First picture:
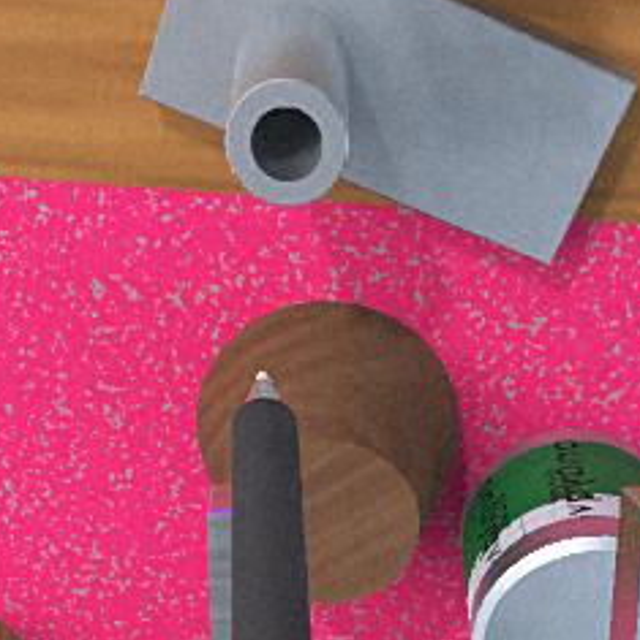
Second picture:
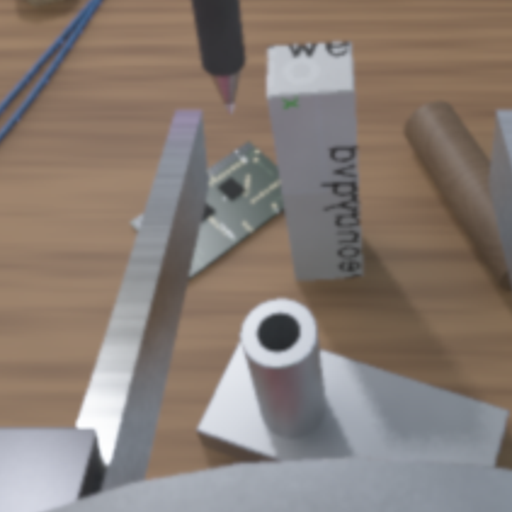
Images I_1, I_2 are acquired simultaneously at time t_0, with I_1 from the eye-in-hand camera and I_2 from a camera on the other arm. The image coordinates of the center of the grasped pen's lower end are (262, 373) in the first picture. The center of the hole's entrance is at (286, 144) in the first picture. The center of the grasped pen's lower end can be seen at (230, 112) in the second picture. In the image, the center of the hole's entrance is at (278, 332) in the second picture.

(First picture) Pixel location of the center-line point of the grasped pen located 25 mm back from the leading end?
(266, 477)

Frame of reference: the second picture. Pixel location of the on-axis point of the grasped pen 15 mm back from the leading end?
(223, 56)

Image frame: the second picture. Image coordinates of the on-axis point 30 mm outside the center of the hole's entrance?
(266, 270)

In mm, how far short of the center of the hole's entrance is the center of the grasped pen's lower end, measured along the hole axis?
85.0 mm

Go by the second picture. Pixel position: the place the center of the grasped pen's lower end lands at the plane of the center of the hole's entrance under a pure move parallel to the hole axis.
(275, 331)

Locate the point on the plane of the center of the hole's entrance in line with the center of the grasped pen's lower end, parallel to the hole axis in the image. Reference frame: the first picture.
(280, 142)

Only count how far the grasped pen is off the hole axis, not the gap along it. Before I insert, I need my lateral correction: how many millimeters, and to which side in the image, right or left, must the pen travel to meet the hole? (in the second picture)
0.9 mm, right

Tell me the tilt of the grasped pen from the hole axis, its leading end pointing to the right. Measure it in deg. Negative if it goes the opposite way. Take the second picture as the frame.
-2

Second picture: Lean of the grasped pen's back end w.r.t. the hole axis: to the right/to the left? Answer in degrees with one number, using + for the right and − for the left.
2

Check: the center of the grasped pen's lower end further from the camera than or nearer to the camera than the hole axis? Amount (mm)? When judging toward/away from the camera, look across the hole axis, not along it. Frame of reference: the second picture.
0.5 mm further

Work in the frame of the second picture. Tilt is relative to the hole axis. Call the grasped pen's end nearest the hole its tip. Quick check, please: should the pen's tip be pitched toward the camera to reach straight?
Yes

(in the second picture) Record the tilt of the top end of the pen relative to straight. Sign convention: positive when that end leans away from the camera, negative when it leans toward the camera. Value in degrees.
-2°
